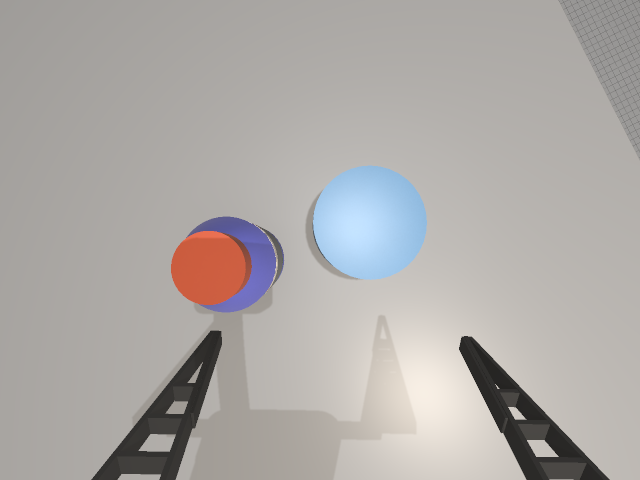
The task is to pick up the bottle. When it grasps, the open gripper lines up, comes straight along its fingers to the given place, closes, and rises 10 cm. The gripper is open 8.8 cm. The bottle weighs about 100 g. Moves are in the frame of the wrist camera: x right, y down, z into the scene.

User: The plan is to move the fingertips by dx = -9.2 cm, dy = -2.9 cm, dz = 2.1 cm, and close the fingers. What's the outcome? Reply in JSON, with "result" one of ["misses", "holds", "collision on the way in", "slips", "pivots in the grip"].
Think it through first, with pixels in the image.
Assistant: Open fingertips: (14, 256) and (226, 262)
Their height above the table: 9.2 cm
Way in: a finger hits the bottle at (218, 294).
Answer: {"result": "collision on the way in"}

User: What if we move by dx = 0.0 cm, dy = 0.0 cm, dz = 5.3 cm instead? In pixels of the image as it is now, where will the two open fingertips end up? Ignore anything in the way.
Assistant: (247, 311) and (423, 316)

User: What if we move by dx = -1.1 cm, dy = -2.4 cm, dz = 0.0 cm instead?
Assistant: (192, 271) and (431, 277)

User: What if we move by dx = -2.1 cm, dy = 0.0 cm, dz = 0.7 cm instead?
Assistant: (171, 333) and (400, 338)

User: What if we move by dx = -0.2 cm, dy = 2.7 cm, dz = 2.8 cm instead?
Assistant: (233, 382) and (433, 386)

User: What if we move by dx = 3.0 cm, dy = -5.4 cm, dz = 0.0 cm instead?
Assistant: (303, 190) and (540, 197)

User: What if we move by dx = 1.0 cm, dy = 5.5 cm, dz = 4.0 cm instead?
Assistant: (264, 435) and (451, 438)

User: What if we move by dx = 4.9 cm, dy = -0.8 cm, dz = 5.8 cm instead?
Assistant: (345, 293) and (516, 298)

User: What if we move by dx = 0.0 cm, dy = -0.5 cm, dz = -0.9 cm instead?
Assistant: (215, 330) and (469, 335)
